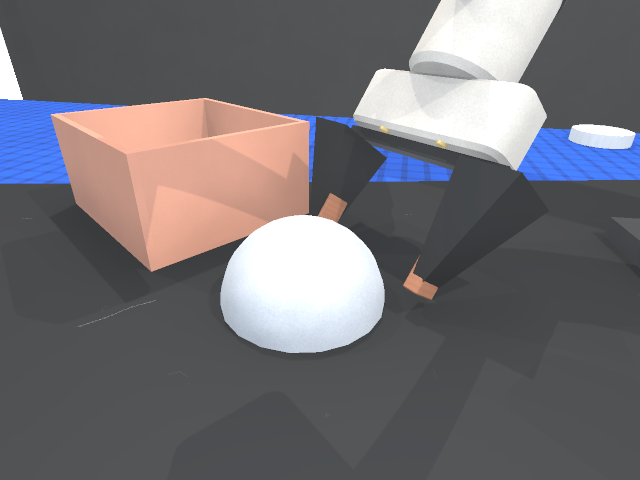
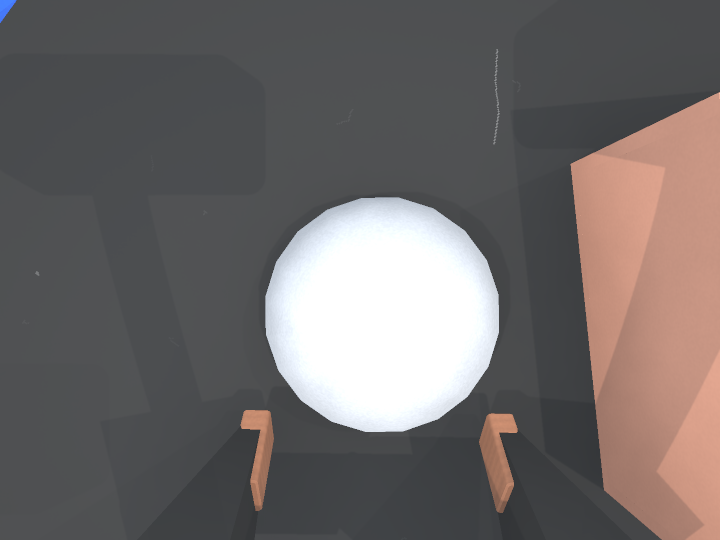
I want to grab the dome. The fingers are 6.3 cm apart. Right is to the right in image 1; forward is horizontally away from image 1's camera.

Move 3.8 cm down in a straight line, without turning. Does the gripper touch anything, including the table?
Yes.
